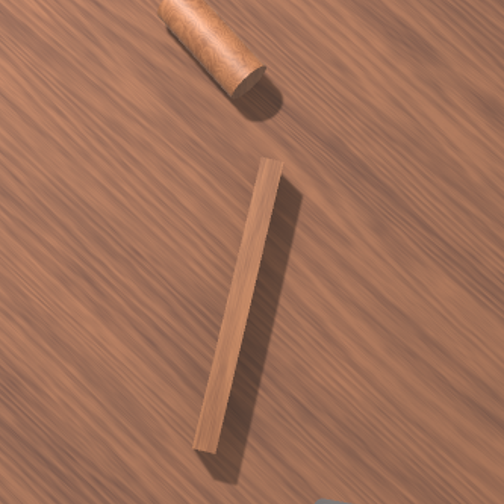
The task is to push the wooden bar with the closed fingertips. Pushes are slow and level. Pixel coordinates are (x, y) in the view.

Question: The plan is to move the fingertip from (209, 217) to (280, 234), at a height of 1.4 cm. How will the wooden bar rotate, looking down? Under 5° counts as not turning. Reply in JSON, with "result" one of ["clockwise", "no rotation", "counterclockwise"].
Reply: {"result": "clockwise"}
